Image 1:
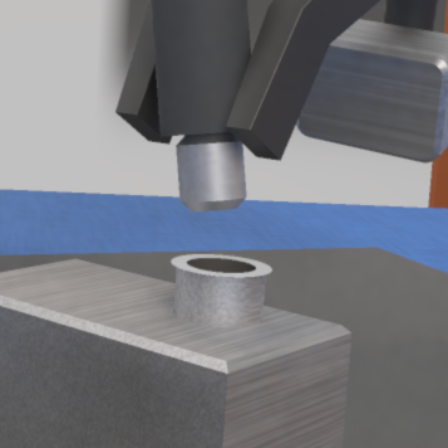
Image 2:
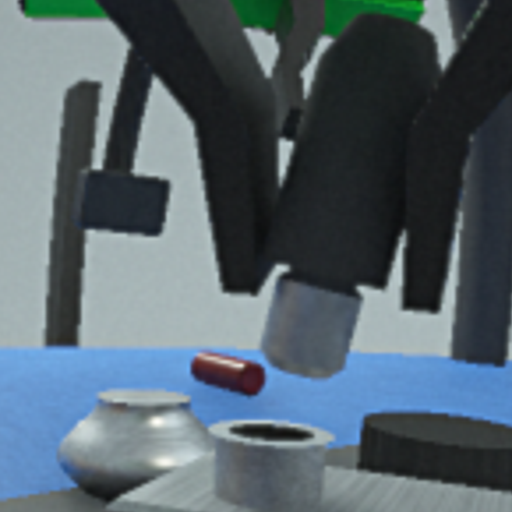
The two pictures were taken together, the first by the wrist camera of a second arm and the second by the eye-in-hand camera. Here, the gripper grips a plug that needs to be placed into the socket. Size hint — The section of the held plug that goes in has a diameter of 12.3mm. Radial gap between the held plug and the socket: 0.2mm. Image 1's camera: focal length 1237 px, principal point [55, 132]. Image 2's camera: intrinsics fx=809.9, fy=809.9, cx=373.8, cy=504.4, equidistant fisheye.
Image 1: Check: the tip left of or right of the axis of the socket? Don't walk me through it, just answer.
Left
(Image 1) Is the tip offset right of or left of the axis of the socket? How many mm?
Left, 2.0 mm
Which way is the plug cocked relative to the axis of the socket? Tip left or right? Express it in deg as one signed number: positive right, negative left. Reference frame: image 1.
8
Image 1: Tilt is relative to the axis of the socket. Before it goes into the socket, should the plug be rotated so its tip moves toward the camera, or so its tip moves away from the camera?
It should be rotated so its tip moves away from the camera.
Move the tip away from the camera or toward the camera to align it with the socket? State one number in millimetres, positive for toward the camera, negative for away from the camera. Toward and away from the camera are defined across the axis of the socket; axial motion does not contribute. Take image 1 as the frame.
3.5
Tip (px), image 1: [213, 209]
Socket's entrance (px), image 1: [221, 265]
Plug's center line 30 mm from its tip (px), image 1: [202, 46]
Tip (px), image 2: [298, 370]
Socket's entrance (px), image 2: [271, 432]
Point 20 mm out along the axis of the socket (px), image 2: [283, 294]
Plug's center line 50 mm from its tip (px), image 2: [395, 29]
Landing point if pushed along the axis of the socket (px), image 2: [292, 437]
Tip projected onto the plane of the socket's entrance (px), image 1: [210, 260]
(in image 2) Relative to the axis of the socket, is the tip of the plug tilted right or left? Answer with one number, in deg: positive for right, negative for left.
-10
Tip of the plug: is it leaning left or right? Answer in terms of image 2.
Left.
